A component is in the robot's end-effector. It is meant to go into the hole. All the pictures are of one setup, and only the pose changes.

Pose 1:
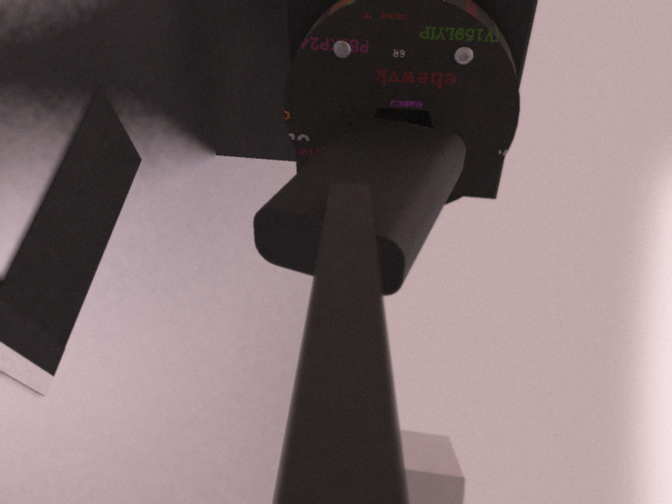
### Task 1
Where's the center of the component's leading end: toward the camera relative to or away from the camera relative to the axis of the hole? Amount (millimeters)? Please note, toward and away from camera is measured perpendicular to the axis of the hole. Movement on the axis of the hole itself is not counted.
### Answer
Away, 0.6 mm

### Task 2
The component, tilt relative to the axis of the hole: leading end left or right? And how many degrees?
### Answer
Right, 13.9°

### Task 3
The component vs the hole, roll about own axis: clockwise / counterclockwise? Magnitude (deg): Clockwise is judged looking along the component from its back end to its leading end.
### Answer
Clockwise, 1.0°

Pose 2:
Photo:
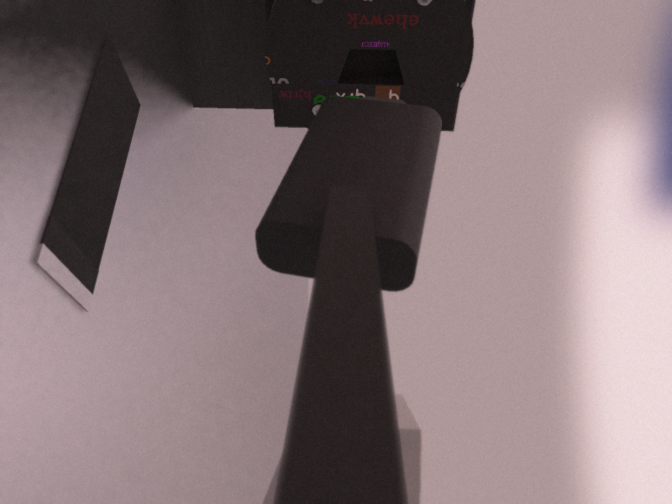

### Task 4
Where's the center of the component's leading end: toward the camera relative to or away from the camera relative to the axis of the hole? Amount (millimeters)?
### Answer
Toward, 1.6 mm

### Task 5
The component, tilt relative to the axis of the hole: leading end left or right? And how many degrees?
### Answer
Right, 11.0°

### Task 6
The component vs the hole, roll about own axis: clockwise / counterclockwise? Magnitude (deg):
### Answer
0.0°

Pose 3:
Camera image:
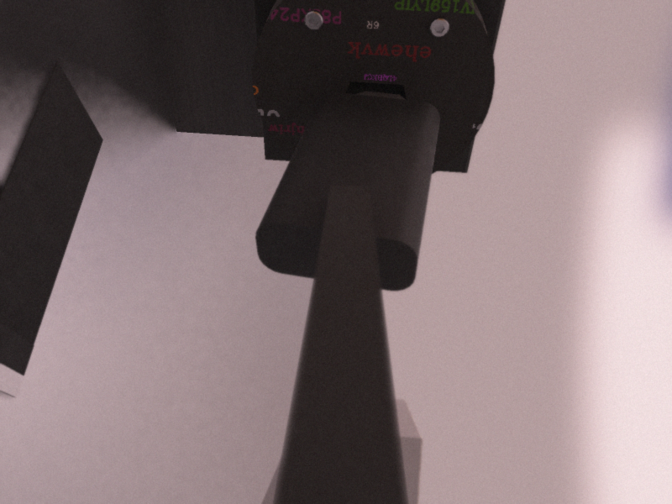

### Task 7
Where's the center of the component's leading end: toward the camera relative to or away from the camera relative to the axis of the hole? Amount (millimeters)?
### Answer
Toward, 0.1 mm

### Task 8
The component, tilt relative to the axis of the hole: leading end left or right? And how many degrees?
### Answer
Right, 7.8°

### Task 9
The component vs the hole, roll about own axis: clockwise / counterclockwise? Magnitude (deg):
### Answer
Counterclockwise, 1.2°

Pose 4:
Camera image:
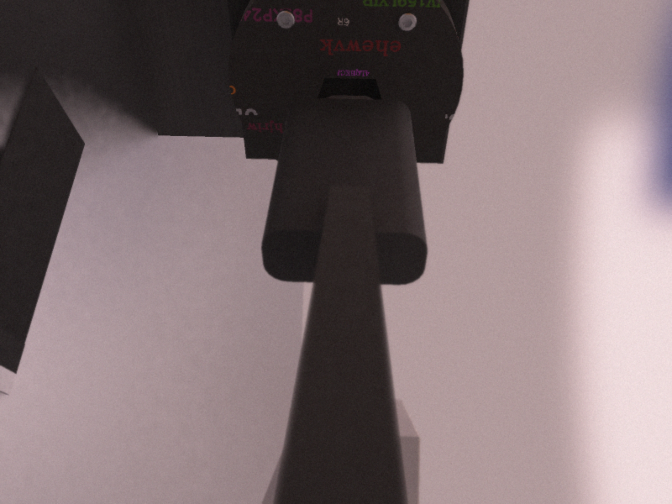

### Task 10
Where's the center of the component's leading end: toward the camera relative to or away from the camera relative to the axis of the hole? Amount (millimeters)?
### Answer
0.0 mm

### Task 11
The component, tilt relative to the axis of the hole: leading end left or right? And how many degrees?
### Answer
0.0°

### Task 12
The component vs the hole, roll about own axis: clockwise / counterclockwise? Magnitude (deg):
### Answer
0.0°

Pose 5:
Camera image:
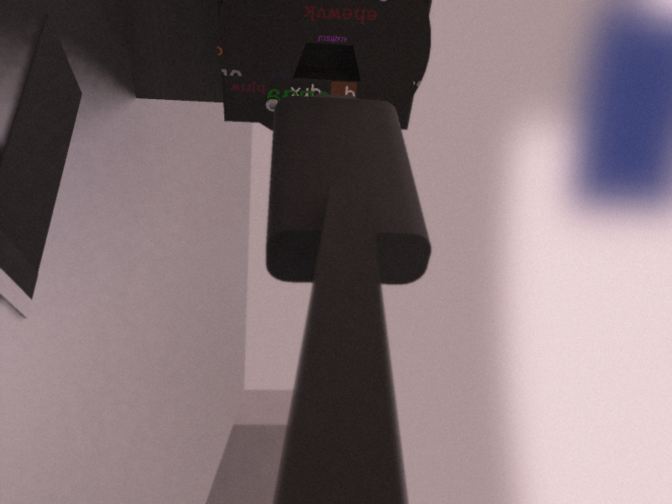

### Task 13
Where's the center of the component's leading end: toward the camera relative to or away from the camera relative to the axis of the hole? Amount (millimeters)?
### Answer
Away, 0.4 mm

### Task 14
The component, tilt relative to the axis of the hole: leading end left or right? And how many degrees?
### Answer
0.0°

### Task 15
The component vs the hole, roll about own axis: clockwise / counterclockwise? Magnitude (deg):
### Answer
0.0°

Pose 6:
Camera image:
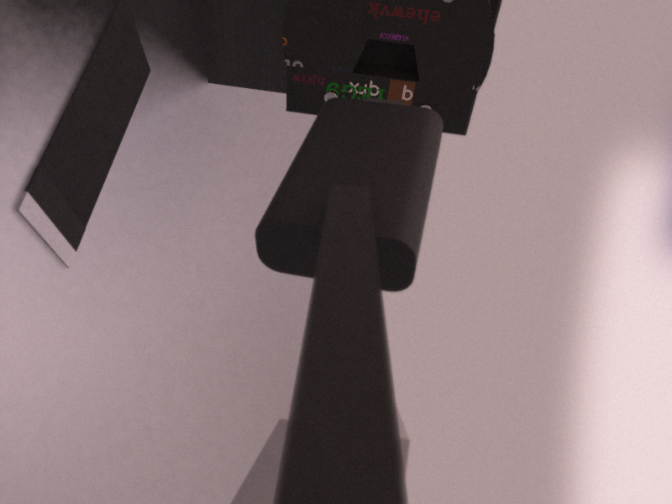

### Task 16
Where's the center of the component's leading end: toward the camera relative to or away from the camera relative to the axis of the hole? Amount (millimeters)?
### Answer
Away, 1.3 mm

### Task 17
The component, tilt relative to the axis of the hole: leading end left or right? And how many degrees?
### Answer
Right, 6.1°

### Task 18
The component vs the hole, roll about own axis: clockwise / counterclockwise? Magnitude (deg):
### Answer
Counterclockwise, 4.2°

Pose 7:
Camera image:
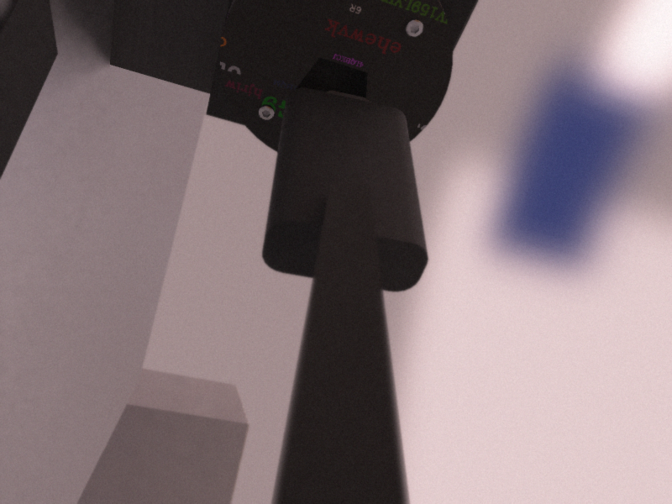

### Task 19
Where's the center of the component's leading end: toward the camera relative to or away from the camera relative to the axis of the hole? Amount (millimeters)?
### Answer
Away, 1.5 mm

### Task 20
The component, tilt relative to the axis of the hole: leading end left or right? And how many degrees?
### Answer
Right, 1.0°

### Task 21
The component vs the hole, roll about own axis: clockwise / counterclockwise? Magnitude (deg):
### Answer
Counterclockwise, 5.4°

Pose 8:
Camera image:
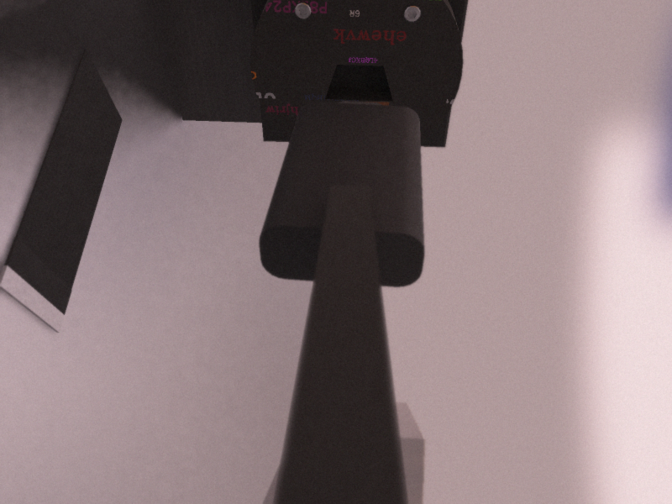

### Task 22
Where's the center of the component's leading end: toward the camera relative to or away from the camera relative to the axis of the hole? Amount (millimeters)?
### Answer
Toward, 2.3 mm

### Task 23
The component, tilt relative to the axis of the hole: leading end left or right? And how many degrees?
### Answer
Right, 2.4°

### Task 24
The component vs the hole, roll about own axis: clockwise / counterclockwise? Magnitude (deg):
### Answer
0.0°
